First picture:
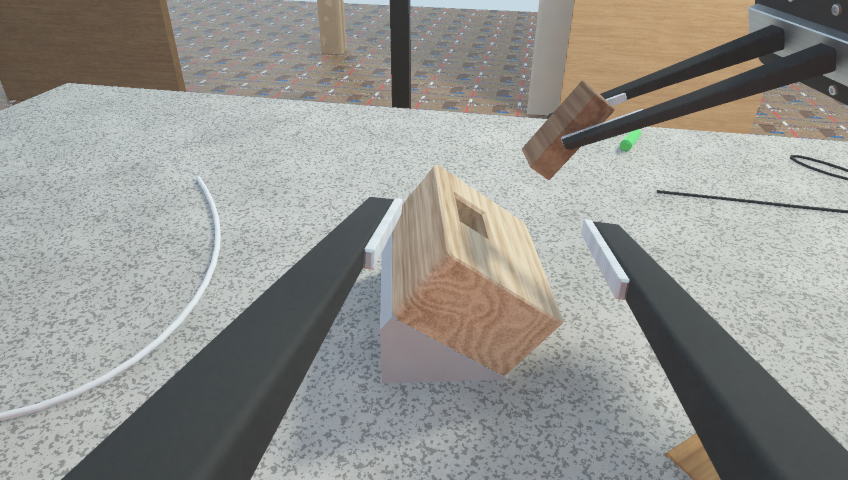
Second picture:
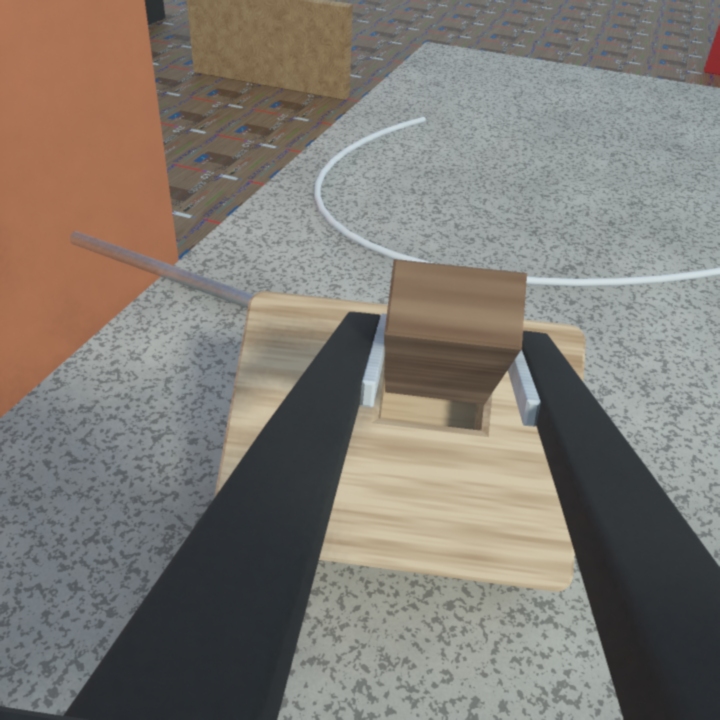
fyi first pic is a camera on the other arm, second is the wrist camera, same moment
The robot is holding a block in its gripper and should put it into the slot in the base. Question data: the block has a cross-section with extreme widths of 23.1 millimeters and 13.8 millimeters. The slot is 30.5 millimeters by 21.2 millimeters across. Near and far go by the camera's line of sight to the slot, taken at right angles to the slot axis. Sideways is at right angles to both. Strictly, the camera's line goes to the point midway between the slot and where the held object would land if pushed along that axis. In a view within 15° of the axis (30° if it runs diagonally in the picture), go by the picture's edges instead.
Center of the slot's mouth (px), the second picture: [433, 388]
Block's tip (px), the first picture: [534, 164]
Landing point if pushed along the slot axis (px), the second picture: [427, 406]
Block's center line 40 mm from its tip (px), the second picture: [452, 316]
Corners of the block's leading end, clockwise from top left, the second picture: [393, 338], [487, 349], [482, 402], [387, 391]
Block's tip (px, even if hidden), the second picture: [437, 370]
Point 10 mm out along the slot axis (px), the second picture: [436, 380]
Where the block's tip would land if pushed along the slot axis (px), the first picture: [481, 222]
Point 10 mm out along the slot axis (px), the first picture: [485, 204]
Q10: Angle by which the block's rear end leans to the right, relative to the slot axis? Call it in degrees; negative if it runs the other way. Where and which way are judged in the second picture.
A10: 0.0
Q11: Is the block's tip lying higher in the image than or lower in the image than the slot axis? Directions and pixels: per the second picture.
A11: Lower
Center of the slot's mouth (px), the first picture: [473, 216]
